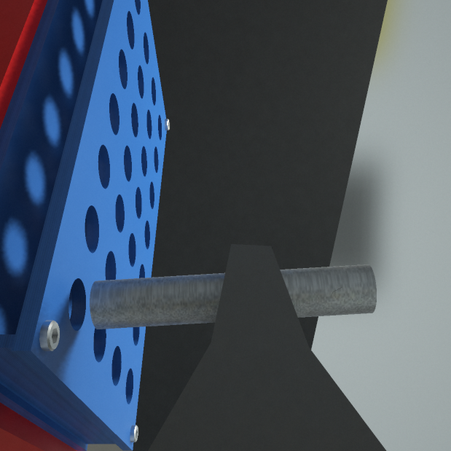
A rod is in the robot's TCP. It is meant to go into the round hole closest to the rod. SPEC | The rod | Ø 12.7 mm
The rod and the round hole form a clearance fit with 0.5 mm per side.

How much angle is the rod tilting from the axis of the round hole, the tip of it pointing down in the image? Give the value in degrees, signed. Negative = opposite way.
3
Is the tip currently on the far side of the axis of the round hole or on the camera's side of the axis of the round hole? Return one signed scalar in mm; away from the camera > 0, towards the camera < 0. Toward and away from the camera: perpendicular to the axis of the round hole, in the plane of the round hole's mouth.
-0.2
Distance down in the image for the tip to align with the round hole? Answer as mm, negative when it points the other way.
-0.1
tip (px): (97, 305)
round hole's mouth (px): (77, 304)
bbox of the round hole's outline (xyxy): [68, 278, 86, 330]
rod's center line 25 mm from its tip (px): (193, 299)
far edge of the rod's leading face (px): (104, 304)
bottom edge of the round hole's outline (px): (77, 330)
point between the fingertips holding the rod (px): (247, 284)
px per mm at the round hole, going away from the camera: 1.3
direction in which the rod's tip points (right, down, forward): [-1.00, 0.06, 0.01]
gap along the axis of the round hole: 5.2 mm
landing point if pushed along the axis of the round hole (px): (77, 305)
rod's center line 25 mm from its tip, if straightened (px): (193, 305)
